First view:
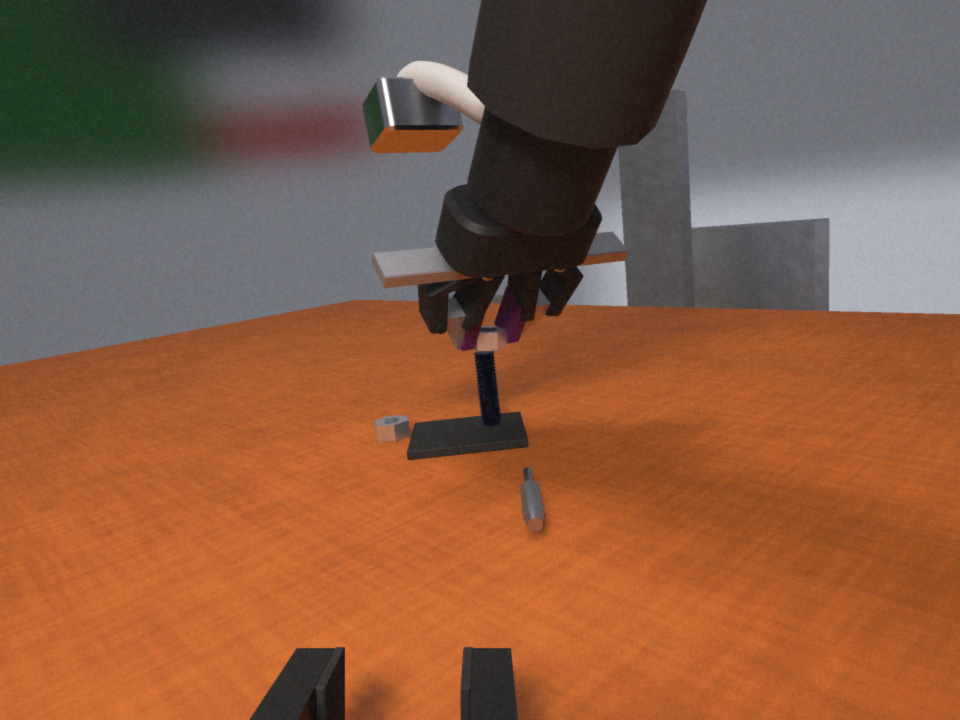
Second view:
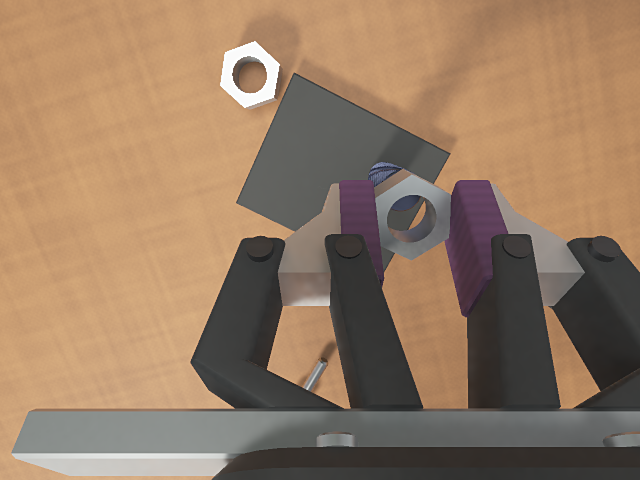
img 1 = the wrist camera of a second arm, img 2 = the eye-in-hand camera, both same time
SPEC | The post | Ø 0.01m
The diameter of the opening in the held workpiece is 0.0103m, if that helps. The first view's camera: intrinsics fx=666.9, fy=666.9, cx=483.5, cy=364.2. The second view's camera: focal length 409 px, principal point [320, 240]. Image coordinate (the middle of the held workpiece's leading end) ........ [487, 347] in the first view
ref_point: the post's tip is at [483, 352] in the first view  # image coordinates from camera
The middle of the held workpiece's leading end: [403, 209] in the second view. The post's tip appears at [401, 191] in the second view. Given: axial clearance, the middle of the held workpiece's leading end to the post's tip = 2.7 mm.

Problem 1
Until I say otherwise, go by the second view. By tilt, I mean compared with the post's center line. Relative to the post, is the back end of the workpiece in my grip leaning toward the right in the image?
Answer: Yes
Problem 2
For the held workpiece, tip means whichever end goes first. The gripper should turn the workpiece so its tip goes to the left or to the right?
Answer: So the tip goes to the right.
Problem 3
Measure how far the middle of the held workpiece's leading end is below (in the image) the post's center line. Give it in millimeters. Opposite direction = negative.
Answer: 4
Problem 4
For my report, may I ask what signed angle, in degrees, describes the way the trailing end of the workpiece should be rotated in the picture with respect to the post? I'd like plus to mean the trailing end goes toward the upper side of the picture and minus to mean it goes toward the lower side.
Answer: +5°
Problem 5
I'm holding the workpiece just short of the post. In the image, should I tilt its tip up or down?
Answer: Down
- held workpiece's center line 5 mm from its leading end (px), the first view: [486, 336]
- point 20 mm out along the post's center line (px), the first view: [479, 310]
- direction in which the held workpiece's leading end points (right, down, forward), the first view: [0.02, 0.97, 0.26]
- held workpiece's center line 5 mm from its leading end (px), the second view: [407, 214]
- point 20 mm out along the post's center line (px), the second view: [419, 204]
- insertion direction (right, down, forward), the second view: [0.03, -0.24, 0.97]
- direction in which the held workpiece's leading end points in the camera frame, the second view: [-0.02, -0.31, 0.95]
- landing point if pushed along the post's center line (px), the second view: [401, 207]
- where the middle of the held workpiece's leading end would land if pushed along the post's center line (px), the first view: [487, 352]
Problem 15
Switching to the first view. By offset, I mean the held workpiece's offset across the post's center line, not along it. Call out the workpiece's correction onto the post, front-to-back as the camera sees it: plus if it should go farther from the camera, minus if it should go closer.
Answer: +3 mm
